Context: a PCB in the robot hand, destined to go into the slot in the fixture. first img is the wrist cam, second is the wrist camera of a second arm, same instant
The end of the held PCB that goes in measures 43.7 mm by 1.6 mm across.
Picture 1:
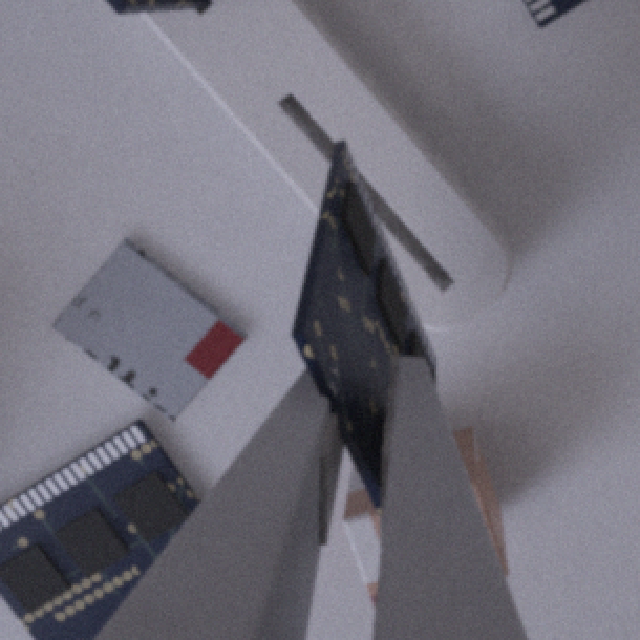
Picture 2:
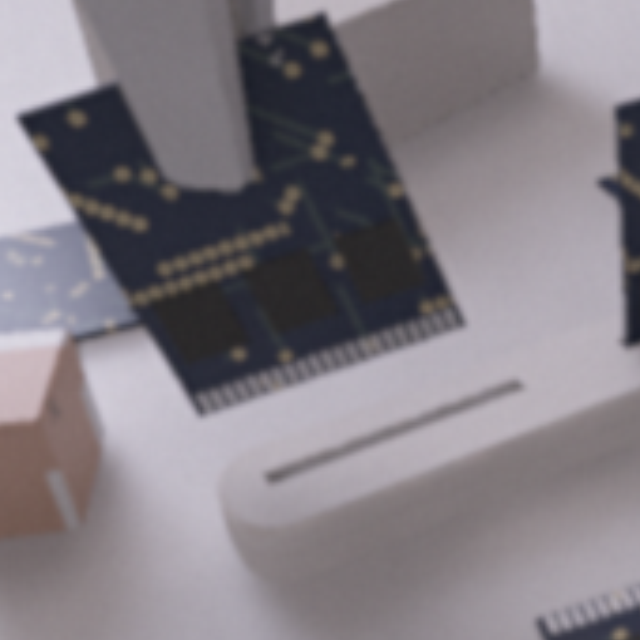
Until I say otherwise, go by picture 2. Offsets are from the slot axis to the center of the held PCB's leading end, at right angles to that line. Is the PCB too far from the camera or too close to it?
Too close to the camera, by 0.8 mm.
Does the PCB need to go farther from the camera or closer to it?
Farther from the camera, by 0.8 mm.
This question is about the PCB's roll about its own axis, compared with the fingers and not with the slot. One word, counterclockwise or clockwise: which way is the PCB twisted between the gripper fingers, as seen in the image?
counterclockwise
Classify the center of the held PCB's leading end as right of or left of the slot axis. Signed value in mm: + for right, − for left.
-8.4
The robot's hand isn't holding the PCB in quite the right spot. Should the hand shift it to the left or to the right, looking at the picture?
It should shift it to the right.
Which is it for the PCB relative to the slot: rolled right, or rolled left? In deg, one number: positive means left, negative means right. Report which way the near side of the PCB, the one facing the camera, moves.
+21
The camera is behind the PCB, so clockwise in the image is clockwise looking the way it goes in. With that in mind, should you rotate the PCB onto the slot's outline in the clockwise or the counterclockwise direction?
Rotate it in the counterclockwise direction.
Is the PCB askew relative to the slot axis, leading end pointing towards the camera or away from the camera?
Towards
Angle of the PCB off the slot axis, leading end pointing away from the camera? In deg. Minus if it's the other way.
-7
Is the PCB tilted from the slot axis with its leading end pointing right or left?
Right
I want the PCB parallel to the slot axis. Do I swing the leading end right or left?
Left
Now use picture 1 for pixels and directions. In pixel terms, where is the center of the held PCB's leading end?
(388, 254)
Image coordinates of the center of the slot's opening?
(368, 193)
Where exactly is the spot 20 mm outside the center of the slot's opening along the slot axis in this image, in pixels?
(360, 218)
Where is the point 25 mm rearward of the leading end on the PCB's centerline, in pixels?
(380, 343)
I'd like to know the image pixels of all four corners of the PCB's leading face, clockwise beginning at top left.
(336, 143), (345, 140), (436, 355), (427, 358)
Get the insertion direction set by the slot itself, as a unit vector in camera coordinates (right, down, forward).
[-0.02, -0.16, 0.99]
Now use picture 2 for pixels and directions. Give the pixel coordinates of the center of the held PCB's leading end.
(333, 370)
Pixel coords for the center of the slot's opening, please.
(400, 428)
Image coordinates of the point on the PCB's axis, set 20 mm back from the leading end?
(277, 264)
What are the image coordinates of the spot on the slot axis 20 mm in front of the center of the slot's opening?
(382, 330)
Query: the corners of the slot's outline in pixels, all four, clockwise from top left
(263, 473), (518, 378), (526, 386), (270, 483)
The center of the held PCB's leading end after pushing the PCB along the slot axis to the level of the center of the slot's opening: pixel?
(348, 441)
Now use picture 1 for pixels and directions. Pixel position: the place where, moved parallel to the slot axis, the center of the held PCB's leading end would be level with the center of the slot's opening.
(392, 233)
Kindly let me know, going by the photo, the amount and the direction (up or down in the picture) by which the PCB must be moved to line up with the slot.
Up, 7.3 mm
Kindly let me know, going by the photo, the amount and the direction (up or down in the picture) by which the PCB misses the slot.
Down, 7.3 mm
